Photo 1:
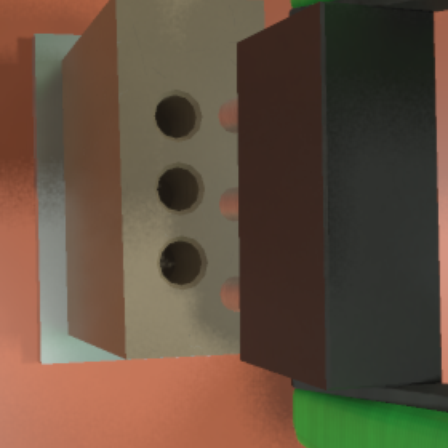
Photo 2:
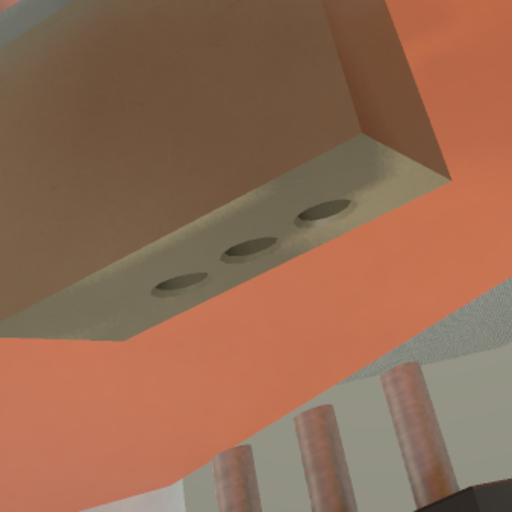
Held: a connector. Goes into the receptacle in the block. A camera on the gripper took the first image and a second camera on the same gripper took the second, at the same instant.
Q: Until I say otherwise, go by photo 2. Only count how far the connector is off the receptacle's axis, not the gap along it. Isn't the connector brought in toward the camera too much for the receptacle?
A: Yes

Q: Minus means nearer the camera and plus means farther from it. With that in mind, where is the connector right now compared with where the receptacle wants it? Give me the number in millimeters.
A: -2.1 mm

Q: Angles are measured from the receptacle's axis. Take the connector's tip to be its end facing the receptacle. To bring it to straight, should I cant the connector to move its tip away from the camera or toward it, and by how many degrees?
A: Tip toward the camera, 4°

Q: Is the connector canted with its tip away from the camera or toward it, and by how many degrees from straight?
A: Tip away from the camera, 4°

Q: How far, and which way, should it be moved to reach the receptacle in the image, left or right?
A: 3.6 mm left

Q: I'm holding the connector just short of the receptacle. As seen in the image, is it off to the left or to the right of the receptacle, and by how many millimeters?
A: To the right, 3.6 mm

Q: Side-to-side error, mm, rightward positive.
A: 3.6 mm
